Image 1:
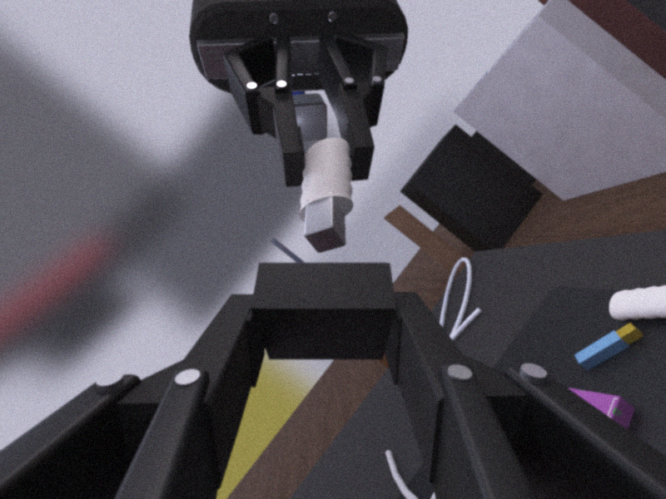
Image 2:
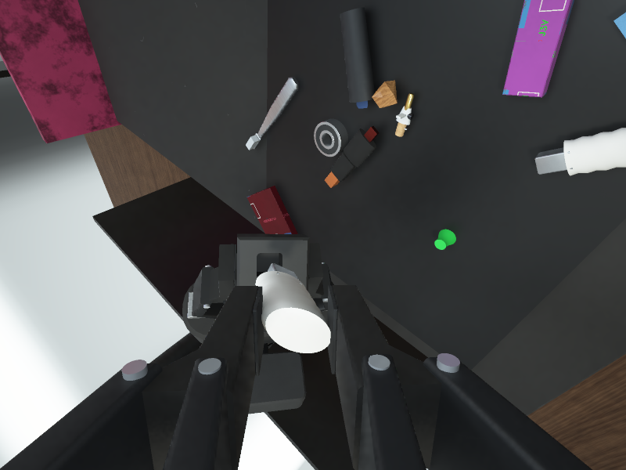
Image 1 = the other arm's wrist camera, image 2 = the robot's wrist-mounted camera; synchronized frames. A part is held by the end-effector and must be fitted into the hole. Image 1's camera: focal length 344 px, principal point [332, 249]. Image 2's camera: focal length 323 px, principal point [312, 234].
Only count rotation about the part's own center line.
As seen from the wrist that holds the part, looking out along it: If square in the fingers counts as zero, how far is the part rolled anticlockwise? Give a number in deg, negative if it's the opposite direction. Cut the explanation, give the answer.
-27
